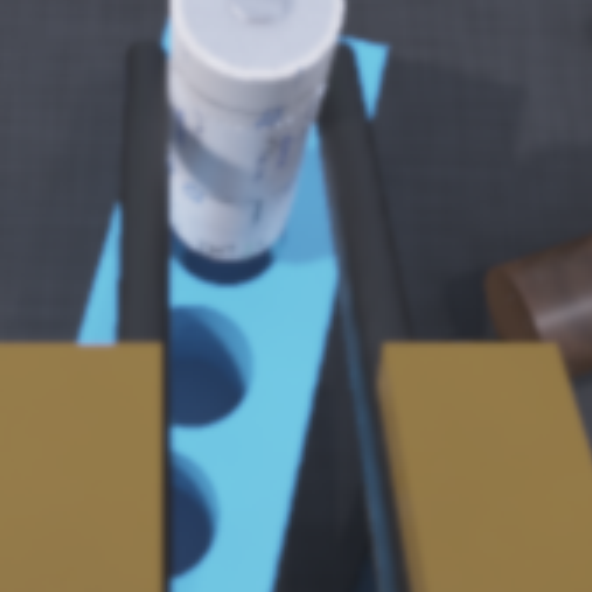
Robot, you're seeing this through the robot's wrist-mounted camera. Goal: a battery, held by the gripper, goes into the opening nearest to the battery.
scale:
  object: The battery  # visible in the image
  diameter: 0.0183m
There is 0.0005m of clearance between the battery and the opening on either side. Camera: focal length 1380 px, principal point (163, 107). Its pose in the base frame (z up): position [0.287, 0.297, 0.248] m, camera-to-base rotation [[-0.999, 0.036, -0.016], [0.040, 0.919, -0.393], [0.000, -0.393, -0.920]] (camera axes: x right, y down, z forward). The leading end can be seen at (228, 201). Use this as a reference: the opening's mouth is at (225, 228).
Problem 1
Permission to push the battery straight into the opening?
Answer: Yes. It's lined up and straight, so guide it straight in.
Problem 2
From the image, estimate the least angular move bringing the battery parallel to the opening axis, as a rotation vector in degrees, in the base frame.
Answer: [0, 0, 0]
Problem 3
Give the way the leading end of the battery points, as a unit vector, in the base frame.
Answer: [0.00, 0.00, -1.00]
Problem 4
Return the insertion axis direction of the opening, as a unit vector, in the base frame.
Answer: [0.00, 0.00, -1.00]
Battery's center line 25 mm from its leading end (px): (237, 139)
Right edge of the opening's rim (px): (285, 236)
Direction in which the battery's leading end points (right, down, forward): [0.00, 0.39, 0.92]
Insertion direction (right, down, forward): [0.00, 0.39, 0.92]
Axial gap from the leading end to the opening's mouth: 0.0122 m
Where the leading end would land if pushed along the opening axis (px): (225, 226)
